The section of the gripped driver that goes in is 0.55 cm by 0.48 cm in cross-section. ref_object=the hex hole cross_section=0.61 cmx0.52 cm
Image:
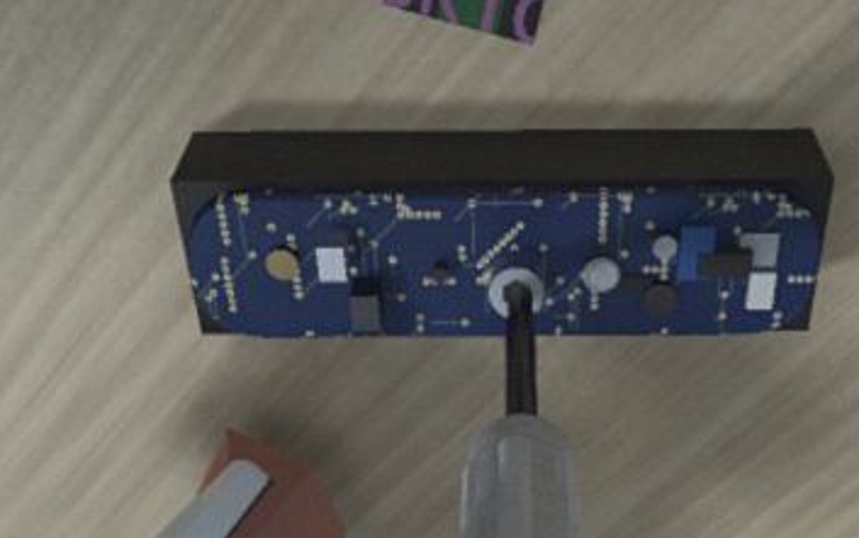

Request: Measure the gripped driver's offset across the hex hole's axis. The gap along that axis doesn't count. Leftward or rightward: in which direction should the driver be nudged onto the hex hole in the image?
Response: Leftward

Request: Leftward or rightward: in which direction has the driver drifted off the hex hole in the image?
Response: Rightward

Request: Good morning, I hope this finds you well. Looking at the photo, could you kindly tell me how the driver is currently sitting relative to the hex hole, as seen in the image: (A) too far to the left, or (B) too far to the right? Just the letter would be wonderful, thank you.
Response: B
